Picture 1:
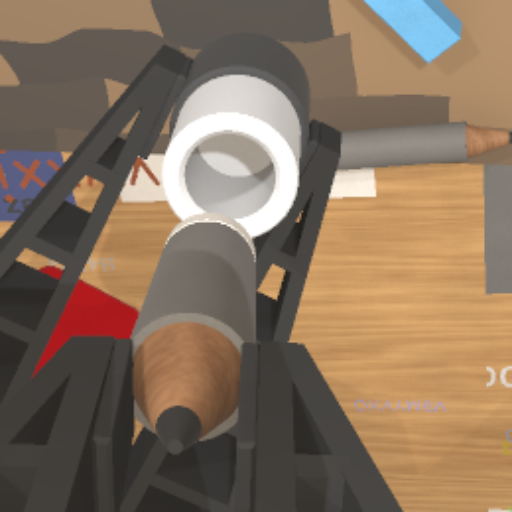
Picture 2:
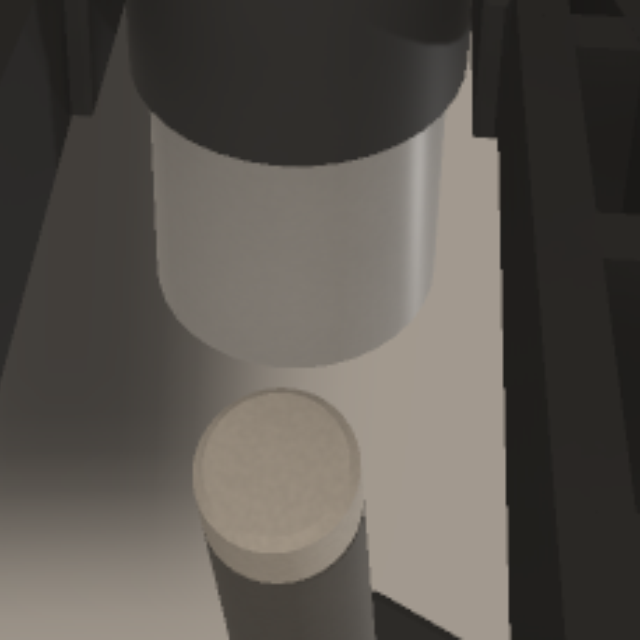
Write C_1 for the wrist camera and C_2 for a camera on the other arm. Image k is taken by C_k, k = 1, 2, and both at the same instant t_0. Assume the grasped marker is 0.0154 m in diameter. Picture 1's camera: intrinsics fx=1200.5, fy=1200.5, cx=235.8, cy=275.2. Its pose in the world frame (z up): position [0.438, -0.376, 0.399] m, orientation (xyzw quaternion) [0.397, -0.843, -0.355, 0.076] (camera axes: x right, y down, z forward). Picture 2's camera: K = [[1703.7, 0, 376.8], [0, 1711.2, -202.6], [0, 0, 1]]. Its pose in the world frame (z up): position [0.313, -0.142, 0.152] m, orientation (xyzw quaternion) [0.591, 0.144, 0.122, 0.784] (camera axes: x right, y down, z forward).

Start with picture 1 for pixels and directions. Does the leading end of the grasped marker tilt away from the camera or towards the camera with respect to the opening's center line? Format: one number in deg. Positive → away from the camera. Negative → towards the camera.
13

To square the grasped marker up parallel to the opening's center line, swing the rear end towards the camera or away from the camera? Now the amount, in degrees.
Away, 13°

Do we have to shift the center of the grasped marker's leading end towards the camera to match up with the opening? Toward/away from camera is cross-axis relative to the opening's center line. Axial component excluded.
Yes

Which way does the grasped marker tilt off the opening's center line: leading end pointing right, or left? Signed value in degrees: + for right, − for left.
0

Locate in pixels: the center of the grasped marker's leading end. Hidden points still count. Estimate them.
(209, 257)

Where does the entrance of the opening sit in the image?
(229, 179)

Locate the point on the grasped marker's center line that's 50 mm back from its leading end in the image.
(194, 341)

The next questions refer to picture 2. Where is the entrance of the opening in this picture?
(296, 259)

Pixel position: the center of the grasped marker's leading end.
(275, 462)

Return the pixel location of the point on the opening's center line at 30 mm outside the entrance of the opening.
(294, 479)

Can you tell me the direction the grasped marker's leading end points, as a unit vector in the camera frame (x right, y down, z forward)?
[-0.03, -0.72, -0.69]

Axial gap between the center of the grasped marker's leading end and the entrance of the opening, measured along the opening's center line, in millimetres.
18.6 mm

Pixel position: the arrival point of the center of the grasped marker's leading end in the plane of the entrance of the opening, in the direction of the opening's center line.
(276, 319)

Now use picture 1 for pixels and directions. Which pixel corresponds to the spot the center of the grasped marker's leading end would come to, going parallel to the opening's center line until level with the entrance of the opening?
(218, 213)

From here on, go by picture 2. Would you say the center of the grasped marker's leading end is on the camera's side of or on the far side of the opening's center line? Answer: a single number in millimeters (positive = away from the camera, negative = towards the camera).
-6.7

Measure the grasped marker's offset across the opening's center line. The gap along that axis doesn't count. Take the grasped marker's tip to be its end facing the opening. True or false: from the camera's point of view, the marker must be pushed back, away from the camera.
True
